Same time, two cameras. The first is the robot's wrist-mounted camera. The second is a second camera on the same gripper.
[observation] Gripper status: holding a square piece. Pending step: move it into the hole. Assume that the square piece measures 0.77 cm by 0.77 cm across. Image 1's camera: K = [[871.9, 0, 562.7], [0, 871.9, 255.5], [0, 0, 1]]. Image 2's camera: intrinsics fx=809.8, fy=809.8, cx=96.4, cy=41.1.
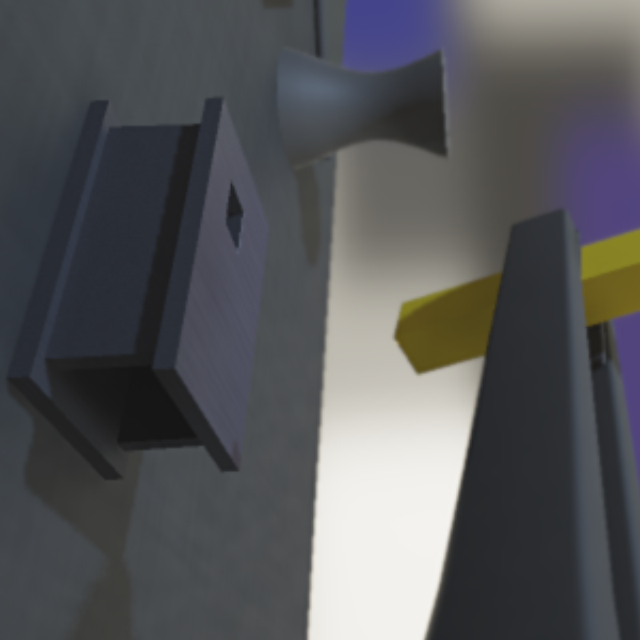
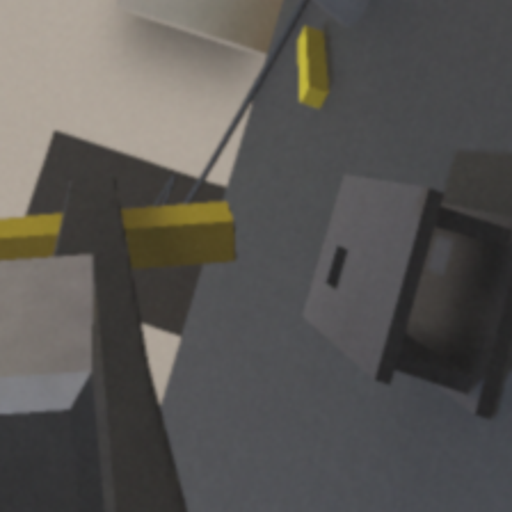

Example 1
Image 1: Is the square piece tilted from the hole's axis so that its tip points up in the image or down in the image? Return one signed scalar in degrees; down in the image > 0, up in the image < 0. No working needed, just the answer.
14

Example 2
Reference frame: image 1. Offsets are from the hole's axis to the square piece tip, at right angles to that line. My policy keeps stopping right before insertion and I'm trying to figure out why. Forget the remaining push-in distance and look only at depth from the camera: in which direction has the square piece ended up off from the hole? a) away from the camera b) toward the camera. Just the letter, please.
b

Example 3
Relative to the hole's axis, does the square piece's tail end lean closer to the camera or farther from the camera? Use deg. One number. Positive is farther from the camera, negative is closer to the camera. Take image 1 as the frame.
-18

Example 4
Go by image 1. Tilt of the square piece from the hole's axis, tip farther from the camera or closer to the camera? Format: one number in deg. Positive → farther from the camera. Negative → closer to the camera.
18

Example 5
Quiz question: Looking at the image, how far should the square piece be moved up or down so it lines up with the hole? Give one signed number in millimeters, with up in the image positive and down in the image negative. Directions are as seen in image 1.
+20 mm

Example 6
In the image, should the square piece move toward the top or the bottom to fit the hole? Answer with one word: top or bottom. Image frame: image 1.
top

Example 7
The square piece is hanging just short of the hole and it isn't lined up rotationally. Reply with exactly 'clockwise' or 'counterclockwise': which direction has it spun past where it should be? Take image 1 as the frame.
clockwise
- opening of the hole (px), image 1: (235, 216)
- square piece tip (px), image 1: (408, 339)
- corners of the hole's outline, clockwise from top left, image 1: (231, 179), (244, 212), (238, 253), (225, 221)
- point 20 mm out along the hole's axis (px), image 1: (366, 211)
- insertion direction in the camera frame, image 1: [-0.99, 0.05, -0.10]
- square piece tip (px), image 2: (232, 230)
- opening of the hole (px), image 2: (336, 266)
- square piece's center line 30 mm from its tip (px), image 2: (62, 243)
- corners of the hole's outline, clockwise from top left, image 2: (336, 244), (348, 250), (336, 289), (325, 282)
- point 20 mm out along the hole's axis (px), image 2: (242, 234)
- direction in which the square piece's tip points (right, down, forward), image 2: [1.00, -0.08, -0.02]
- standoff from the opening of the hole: 27 mm
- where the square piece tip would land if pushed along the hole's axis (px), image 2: (376, 279)
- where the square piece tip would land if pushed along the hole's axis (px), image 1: (218, 349)
